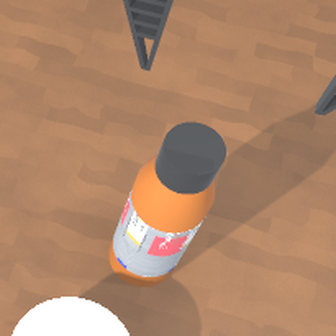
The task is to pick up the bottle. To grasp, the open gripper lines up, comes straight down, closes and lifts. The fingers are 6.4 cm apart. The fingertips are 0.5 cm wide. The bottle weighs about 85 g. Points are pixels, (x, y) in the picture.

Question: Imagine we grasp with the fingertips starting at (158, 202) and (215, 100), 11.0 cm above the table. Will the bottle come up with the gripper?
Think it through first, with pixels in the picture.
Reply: Way in: clear.
The fingers overlap it by 0.7 cm from their tips.
Width at the pads: 2.7 cm
Once gripped, the pads press on it head-on.
Weight: about 85 g
Center of mass: (161, 215), 0.3 cm horizontally from the middle of where it's gripped
The pads can hold that.
Answer: Yes.
